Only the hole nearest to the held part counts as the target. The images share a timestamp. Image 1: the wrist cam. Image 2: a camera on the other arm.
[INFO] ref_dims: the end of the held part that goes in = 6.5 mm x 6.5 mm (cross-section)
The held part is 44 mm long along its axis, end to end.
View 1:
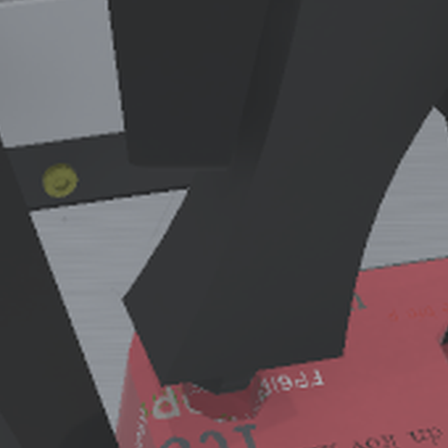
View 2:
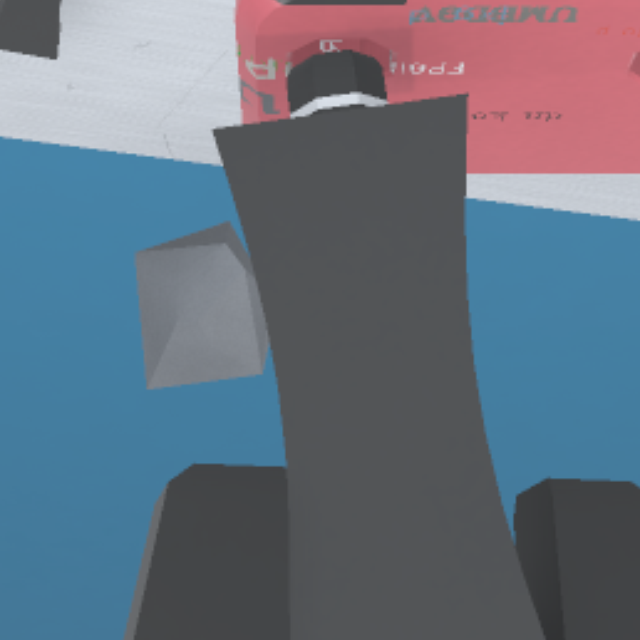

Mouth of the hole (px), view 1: (224, 386)
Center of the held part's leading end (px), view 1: (216, 367)
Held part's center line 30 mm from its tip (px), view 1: (321, 104)
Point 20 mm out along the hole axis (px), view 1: (264, 229)
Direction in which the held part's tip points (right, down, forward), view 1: [-0.10, 0.58, 0.80]
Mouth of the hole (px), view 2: (341, 64)
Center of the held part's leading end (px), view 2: (333, 71)
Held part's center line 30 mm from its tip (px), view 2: (393, 508)
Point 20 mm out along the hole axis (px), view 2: (345, 341)
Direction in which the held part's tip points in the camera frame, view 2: [-0.11, -0.93, 0.36]
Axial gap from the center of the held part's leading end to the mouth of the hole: 1 mm
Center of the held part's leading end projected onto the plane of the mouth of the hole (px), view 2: (333, 55)
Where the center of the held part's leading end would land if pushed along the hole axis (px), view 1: (214, 375)
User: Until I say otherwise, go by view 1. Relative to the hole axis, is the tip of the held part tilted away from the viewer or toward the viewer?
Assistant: Toward
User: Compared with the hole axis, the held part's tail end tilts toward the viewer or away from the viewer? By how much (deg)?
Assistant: Away, 3.1 degrees
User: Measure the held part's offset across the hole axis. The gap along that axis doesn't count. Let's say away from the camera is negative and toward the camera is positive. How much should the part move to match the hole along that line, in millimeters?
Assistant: +1 mm
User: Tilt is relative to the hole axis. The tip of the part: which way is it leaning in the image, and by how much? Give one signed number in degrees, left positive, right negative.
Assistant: 5.6°
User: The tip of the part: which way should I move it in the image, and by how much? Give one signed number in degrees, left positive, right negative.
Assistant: -5.6°
